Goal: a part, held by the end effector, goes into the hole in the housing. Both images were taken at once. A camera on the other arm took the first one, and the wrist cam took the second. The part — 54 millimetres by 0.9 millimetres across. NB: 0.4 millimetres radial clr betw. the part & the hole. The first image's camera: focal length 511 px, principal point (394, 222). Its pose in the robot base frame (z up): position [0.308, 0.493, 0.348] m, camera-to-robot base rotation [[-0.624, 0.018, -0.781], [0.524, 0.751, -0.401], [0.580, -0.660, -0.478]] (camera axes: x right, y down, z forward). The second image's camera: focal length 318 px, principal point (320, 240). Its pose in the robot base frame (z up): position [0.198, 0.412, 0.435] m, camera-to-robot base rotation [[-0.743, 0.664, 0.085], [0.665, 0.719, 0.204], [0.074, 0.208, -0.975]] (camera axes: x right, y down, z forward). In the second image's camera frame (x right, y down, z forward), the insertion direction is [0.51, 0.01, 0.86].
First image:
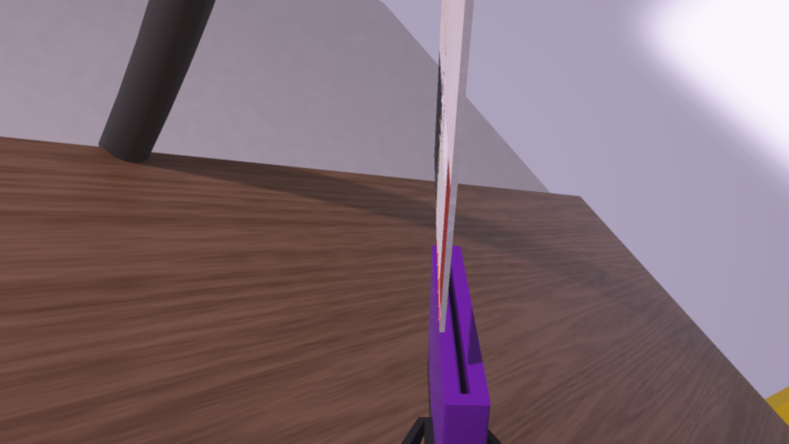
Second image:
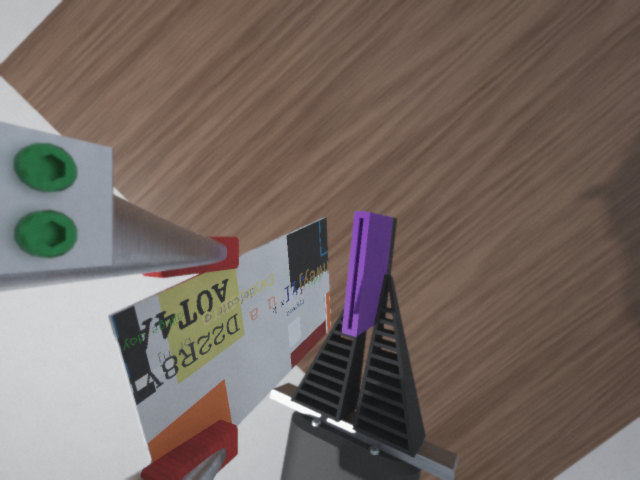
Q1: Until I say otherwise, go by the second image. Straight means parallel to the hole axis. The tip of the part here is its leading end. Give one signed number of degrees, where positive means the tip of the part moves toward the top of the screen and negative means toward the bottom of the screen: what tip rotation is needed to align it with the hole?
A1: -16
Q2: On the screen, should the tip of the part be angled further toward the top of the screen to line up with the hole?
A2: No
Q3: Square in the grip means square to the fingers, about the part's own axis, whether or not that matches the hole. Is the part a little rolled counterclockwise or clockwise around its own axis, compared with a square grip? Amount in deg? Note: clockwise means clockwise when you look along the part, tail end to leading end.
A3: 7° clockwise
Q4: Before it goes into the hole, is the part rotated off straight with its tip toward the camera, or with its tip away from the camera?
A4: It's rotated with its tip toward the camera.
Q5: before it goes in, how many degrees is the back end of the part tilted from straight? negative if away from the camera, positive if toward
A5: -6°
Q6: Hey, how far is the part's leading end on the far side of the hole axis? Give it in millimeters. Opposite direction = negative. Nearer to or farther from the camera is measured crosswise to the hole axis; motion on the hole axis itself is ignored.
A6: 4.1
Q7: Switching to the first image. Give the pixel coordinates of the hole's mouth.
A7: (454, 306)
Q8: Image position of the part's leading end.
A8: (438, 227)
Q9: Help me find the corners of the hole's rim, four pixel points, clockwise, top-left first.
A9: (444, 252), (450, 252), (470, 389), (461, 389)
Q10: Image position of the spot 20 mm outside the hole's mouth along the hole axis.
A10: (459, 226)
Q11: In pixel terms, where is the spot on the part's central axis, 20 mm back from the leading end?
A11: (443, 148)
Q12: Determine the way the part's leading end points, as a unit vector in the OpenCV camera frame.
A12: [0.01, 0.75, 0.66]
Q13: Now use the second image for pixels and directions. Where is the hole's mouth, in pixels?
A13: (355, 273)
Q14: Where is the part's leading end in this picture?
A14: (328, 275)
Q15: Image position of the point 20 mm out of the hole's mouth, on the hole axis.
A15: (336, 277)
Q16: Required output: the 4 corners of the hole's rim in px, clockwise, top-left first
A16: (360, 219), (363, 219), (351, 327), (348, 326)
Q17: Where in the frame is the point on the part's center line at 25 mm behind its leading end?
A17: (295, 300)
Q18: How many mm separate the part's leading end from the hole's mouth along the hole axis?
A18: 19.6 mm
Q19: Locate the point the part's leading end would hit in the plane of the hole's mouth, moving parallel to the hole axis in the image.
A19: (347, 272)
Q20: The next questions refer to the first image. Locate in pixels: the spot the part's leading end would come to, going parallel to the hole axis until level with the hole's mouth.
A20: (435, 306)
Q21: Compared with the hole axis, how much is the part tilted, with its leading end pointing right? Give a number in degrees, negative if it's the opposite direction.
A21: -1
